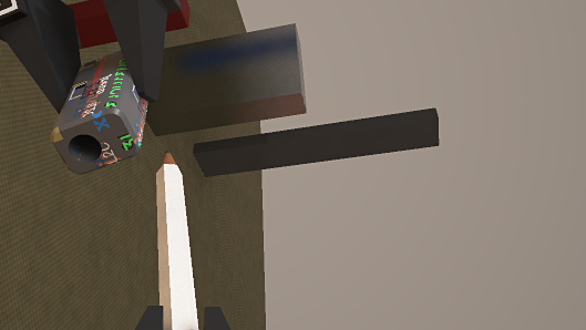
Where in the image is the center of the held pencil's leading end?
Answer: (167, 150)
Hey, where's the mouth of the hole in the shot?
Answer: (85, 148)
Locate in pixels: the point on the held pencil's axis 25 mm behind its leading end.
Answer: (170, 193)
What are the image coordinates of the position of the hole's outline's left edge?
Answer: (68, 145)
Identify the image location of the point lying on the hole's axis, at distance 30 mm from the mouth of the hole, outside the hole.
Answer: (65, 209)
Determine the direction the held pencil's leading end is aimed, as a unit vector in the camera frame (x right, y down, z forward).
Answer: [-0.09, -0.37, 0.92]
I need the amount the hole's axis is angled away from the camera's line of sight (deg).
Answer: 33°
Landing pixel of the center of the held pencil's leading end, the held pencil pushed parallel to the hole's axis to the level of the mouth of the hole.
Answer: (167, 147)
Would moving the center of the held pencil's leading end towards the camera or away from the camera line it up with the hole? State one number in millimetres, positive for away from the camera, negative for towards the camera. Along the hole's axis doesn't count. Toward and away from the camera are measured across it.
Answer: 6.1
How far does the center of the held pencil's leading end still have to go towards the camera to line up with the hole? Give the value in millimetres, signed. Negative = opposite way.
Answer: -6.1
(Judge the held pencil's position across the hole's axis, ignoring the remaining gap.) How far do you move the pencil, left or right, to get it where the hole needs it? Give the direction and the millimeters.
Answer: 24.5 mm left
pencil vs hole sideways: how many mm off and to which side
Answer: 24.5 mm, right
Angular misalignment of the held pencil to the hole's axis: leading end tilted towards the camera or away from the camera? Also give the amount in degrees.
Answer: away, 6°
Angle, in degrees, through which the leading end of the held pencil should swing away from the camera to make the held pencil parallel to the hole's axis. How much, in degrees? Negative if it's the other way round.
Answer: -6
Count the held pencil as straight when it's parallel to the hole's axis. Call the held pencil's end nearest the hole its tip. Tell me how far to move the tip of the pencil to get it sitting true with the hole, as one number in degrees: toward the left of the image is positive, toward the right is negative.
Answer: -3°
